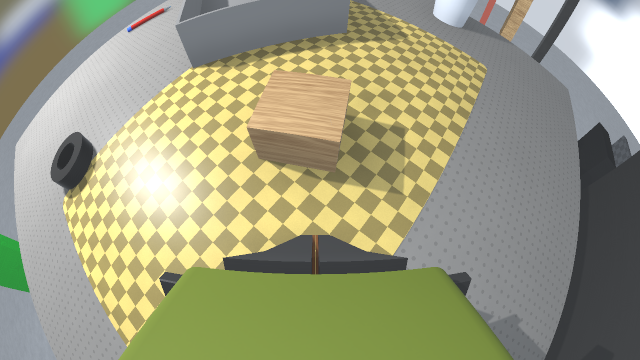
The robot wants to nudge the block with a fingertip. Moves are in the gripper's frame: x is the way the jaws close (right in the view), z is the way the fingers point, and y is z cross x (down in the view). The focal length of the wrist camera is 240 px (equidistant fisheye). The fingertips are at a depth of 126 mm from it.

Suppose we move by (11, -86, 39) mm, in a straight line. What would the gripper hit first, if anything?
The block

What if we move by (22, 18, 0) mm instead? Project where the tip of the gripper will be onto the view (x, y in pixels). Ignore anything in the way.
(354, 273)

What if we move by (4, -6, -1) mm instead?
(322, 237)
